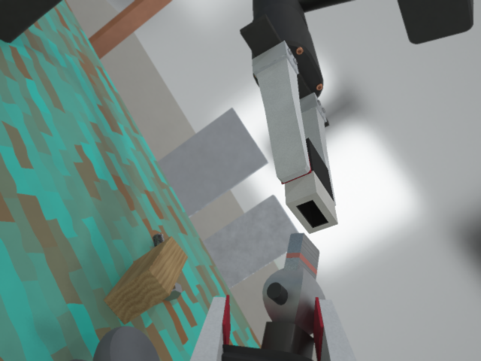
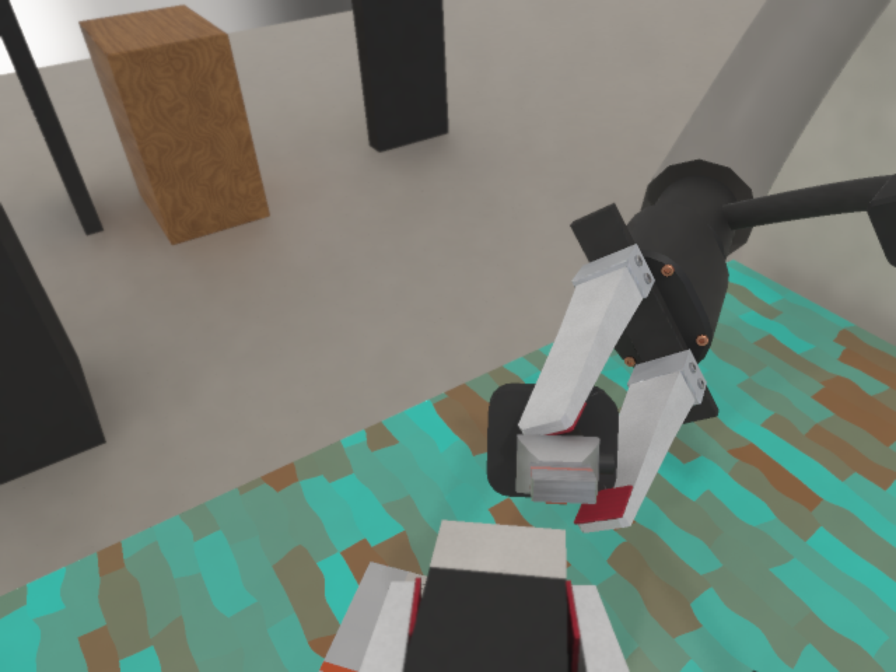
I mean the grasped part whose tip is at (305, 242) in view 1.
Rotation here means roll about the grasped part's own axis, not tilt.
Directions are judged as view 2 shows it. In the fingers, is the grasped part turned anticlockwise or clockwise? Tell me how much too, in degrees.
Clockwise, 30.9°
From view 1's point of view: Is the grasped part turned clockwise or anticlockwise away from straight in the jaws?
Anticlockwise
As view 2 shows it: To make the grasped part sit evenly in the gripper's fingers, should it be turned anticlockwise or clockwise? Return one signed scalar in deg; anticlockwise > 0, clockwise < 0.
30.9
